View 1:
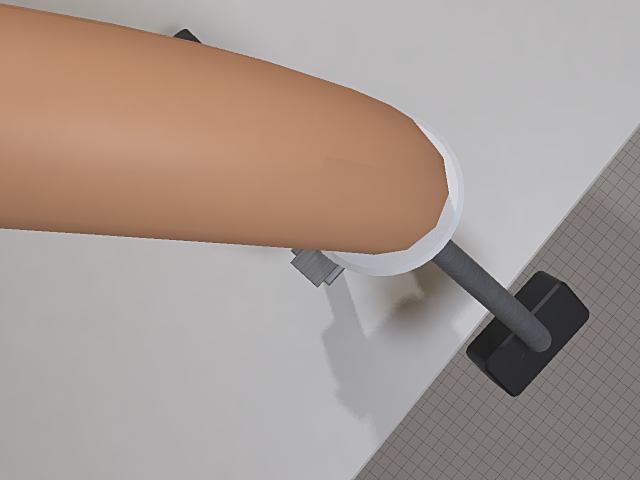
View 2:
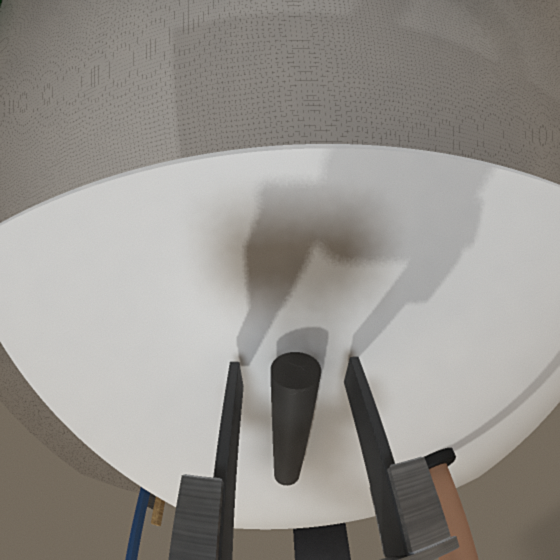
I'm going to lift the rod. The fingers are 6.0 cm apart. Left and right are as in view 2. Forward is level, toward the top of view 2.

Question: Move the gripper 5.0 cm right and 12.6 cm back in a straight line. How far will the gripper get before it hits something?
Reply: About 4.3 cm
